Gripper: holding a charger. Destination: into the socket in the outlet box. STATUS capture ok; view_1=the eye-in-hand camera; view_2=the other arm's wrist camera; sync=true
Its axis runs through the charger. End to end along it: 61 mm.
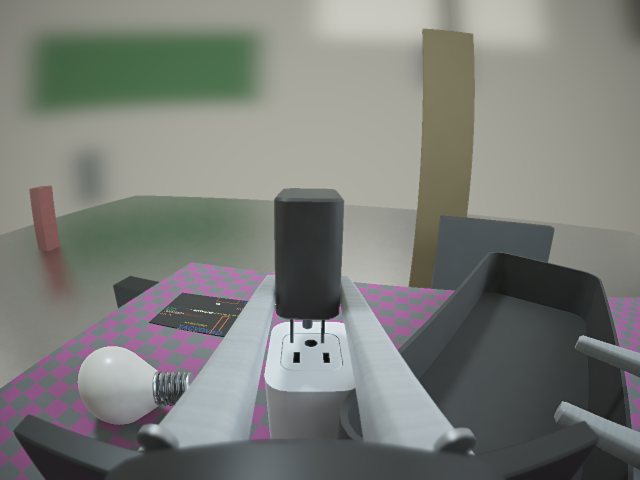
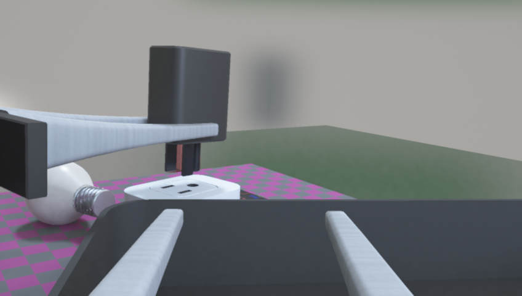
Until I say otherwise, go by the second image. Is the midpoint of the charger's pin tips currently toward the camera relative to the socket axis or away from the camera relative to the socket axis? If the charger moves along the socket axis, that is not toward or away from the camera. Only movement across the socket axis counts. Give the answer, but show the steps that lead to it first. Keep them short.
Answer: The second image: tip at [186, 172], socket at [184, 187]
The first image: tip at [307, 333], socket at [311, 350]
Let g be the gap along the axis, d the offset away from the second image's camera, and s the offset to the right in the second image
s ≈ 1.1 mm
In the second image it looks 7.5 mm out along the axis: 0.97 g + 0.26 d = 7.5
In the first image it looks -1.9 mm across the axis (right is positive): -0.76 d + 0.65 s = -1.9
Solving: g = 6.8 mm, d = 3.4 mm
Answer: Away
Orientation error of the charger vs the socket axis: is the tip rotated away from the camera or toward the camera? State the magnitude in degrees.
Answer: Toward, 2°
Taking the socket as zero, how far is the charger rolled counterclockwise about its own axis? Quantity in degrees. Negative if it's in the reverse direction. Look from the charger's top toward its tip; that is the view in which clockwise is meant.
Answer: -1
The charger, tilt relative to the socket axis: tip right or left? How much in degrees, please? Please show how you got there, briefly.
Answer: Tip at [186, 172]
50 mm back along its center line: [190, 72]
If it were straight, that would be at [187, 72]
The difference has a component of 3.0 px right
At about 2.07 px/mm, that's 3.0 / 2.07 = 1.4 mm
Its top leans asin(1.4 / 50) = 2° that way, so its tip points left
Answer: Left, 2°
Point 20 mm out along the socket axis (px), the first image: [312, 311]
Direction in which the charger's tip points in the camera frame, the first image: [-0.02, 0.97, 0.23]
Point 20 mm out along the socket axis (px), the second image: [184, 148]
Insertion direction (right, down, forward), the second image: [-0.04, 0.98, 0.18]
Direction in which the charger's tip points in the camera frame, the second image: [-0.06, 0.99, 0.15]
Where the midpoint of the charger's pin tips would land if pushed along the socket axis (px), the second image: [186, 185]
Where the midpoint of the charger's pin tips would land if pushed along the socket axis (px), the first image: [307, 346]
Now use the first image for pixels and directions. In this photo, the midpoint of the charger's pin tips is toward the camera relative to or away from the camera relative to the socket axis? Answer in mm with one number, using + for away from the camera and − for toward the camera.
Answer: 3.1
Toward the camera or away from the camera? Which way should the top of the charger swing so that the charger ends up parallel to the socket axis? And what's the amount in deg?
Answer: Toward, 2°
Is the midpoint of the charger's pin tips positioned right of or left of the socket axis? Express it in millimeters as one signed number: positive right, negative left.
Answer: -1.8
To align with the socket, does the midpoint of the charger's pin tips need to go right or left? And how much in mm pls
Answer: Right, 1.8 mm
